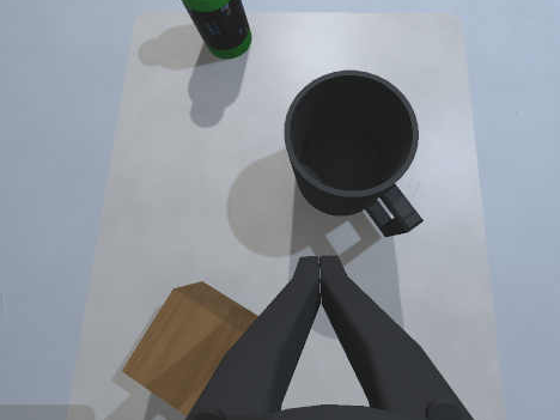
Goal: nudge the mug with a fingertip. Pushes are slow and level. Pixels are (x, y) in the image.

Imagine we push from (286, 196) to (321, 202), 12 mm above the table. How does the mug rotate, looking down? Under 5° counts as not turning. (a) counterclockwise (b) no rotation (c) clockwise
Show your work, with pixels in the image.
In the image, it goes mostly right.
The center of mass is at (348, 164). Projected to the push's height, it's at (345, 173).
The push's line passes below the center of mass.
Pushing right, below the center of mass, turns it counterclockwise.
Answer: a
